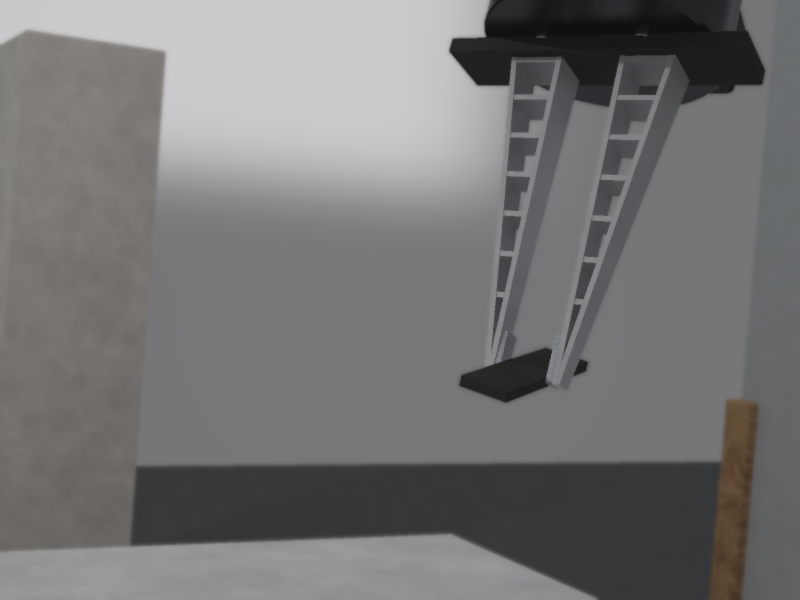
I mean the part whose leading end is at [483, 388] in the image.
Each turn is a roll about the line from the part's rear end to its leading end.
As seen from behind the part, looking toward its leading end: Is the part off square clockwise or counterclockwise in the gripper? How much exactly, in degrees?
counterclockwise, 12 deg

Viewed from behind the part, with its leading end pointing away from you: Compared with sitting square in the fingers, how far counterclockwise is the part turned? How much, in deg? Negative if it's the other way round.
12

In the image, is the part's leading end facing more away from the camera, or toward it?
toward

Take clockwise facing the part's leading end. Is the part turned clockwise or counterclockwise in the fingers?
clockwise
